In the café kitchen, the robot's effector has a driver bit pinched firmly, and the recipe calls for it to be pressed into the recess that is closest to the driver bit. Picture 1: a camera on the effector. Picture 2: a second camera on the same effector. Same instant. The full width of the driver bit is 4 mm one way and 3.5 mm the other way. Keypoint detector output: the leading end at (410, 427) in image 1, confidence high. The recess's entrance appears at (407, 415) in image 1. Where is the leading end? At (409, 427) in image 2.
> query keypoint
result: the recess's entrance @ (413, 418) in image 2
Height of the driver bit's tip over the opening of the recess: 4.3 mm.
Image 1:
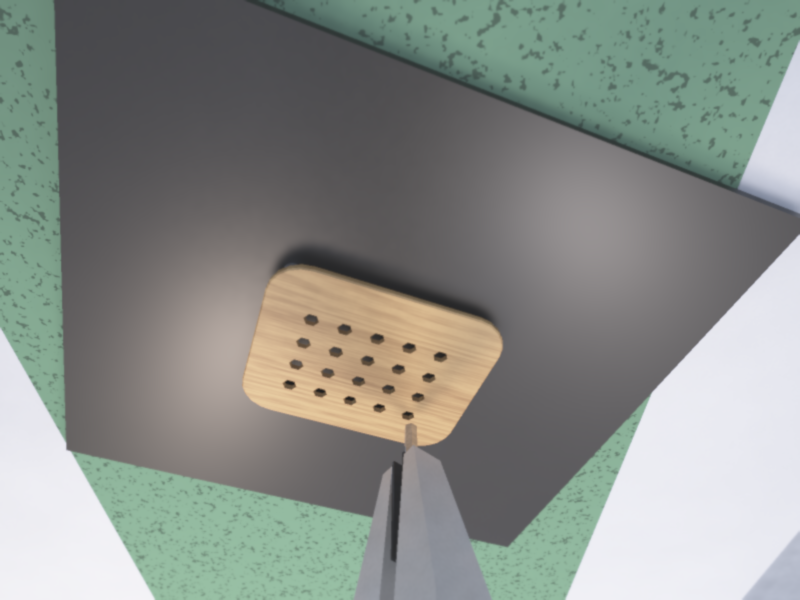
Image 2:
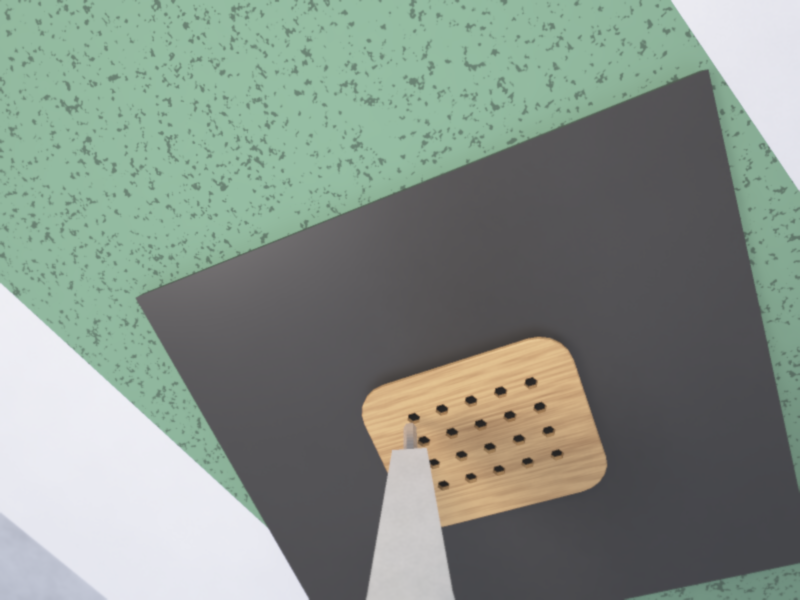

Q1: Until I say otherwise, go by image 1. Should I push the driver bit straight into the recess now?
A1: Not yet. Swing the driver bit's tail end 9° away from the camera, pivoting on its leading end. Turn it 18° counterclockwise, as seen from its tail end. Shift the driver bit 0.9 mm left. Then slide it straight in.
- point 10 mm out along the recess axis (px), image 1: (407, 441)
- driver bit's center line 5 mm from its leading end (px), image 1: (410, 438)
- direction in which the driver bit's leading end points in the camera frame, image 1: [0.00, -0.46, 0.89]
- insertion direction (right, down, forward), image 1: [0.02, -0.60, 0.80]
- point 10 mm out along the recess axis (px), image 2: (411, 436)
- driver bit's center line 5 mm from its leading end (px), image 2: (410, 438)
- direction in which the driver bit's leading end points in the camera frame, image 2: [0.00, -0.46, 0.89]
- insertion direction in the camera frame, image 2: [0.09, -0.33, 0.94]
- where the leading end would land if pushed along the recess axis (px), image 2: (411, 419)
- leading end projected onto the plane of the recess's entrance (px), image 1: (410, 416)
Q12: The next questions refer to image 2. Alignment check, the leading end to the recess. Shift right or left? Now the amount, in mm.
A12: right, 0.8 mm
